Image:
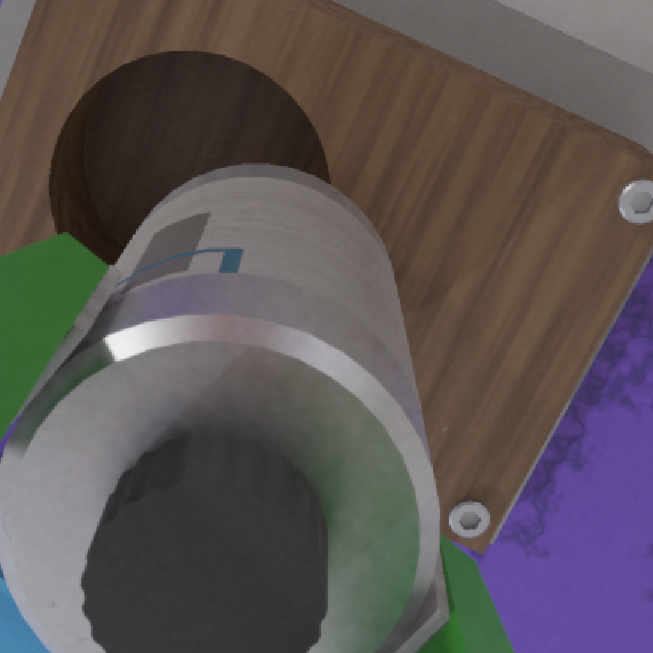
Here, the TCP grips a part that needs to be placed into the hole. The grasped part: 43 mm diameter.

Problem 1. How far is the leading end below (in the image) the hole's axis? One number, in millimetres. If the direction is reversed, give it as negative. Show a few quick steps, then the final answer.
Leading end at [258, 299], hole at [189, 196]
Gap along the axis ≈ 9.1 mm
Pushed straight in, it lands at [261, 284]
Its miss has a component of 87.8 px down in the image
Scale that way ≈ 6.11 px/mm
Offset = 87.8 / 6.11 = 14.4 mm
Final answer: 14.4
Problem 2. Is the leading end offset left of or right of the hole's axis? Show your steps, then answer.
Leading end at [258, 299], hole at [189, 196]
Gap along the axis ≈ 9.1 mm
Pushed straight in, it lands at [261, 284]
Its miss has a component of 70.4 px right
Scale that way ≈ 6.21 px/mm
Offset = 70.4 / 6.21 = 11.3 mm
Final answer: right
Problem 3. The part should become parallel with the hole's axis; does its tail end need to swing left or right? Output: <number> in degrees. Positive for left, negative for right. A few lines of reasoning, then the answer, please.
Leading end at [258, 299]
50 mm back along its center line: [239, 402]
If it were straight, that would be at [233, 409]
The difference has a component of 5.9 px right
At about 8.17 px/mm, that's 5.9 / 8.17 = 0.7 mm
Its tail end leans asin(0.7 / 50) = 1° that way, so its leading end points left
Final answer: 1
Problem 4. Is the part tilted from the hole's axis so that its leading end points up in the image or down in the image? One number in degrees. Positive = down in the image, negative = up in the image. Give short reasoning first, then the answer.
Leading end at [258, 299]
50 mm back along its center line: [239, 402]
If it were straight, that would be at [233, 409]
The difference has a component of 7.1 px up in the image
At about 7.7 px/mm, that's 7.1 / 7.7 = 0.9 mm
Its tail end leans asin(0.9 / 50) = 1° that way, so its leading end points down in the image
Final answer: 1
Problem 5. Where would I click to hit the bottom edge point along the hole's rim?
[193, 331]
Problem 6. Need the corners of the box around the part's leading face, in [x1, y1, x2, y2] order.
[134, 175, 382, 416]
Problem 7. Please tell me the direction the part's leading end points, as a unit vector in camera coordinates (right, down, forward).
[0.02, -0.33, 0.94]
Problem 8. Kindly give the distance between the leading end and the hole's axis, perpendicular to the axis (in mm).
18.3 mm
